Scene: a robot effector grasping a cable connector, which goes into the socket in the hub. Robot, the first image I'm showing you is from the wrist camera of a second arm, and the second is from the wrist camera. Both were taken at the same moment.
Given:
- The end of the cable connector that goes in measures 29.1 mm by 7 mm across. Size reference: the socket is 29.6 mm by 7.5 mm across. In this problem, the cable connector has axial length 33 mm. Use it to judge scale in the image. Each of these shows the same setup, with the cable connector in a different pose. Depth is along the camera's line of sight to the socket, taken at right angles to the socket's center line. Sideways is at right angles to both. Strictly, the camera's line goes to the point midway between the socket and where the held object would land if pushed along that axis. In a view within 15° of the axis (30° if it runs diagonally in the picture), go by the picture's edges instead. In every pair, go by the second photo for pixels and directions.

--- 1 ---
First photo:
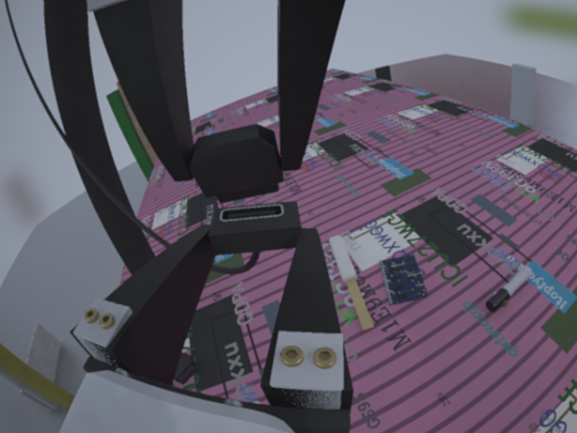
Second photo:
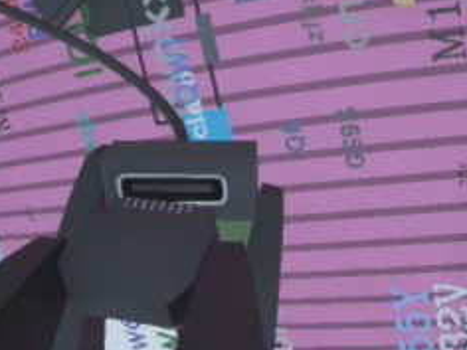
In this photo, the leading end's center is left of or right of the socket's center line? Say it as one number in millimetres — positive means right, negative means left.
+0.1

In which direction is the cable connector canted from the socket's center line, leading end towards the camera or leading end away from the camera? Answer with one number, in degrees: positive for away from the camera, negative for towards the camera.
-16.5

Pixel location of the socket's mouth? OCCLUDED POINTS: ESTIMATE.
(171, 189)

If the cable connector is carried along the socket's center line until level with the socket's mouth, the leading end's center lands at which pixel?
(171, 189)

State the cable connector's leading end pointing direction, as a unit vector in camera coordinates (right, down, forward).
[0.13, -0.67, 0.73]

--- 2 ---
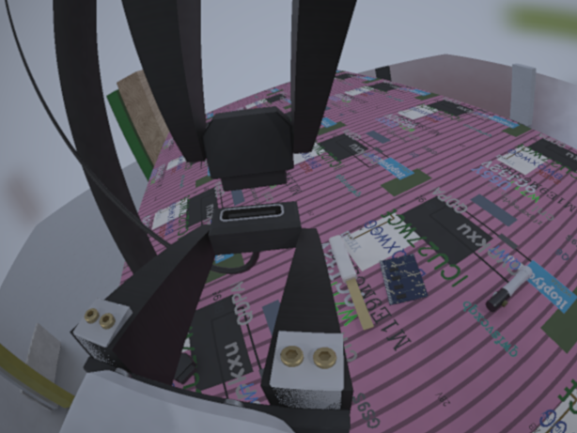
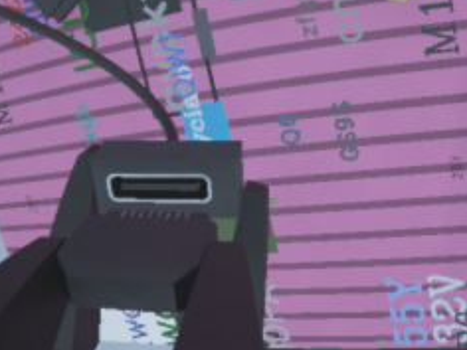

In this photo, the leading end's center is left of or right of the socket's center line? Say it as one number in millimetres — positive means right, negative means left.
+4.0

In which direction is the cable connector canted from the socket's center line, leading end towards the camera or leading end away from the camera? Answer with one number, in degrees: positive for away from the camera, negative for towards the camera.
+1.2

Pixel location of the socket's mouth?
(158, 188)

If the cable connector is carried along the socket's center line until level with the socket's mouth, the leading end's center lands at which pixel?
(171, 192)

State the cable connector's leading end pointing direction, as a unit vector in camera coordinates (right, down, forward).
[0.03, -0.45, 0.89]

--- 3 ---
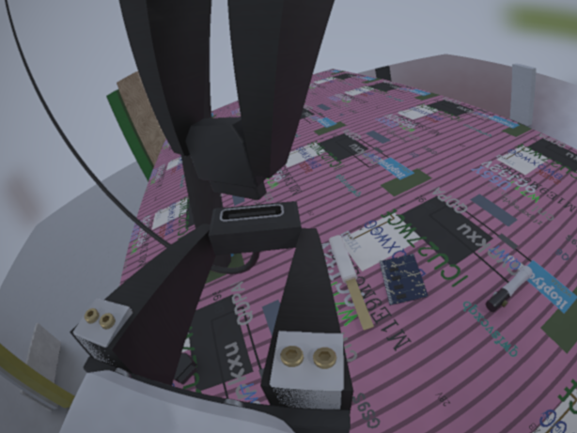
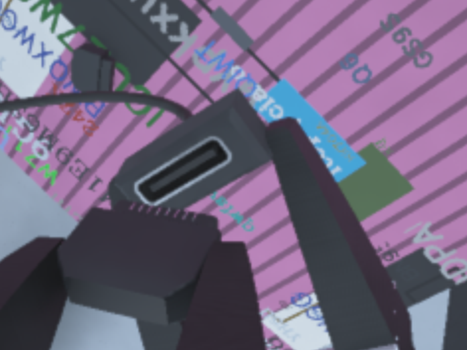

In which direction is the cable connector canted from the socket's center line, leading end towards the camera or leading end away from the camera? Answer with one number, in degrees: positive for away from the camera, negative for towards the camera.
-5.2

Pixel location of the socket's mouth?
(181, 172)

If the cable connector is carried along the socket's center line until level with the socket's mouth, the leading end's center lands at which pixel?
(178, 188)

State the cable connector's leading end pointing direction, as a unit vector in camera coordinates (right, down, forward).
[0.17, -0.53, 0.83]
